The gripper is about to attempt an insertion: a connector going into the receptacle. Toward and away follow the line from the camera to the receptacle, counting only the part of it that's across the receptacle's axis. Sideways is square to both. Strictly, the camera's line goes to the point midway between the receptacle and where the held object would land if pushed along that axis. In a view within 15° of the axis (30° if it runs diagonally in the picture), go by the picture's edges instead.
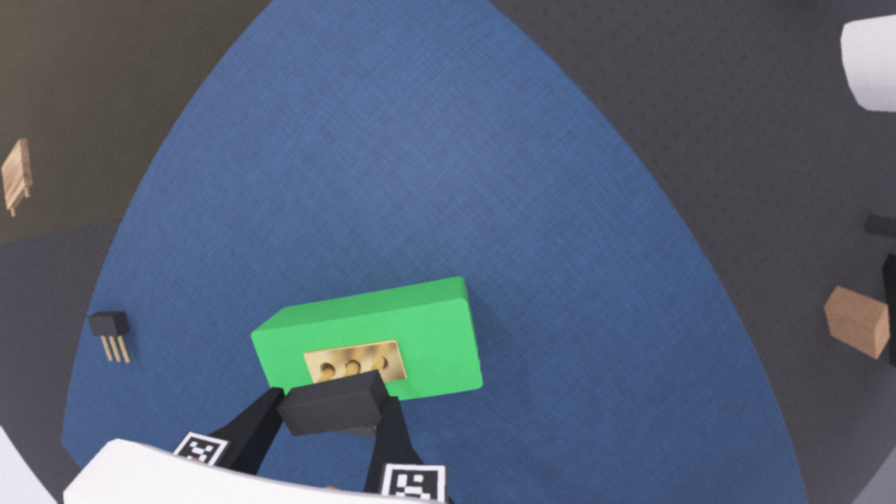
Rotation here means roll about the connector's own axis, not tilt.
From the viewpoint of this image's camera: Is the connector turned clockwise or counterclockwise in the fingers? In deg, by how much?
Counterclockwise, 18°
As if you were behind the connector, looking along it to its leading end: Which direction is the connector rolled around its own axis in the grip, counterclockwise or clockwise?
Counterclockwise
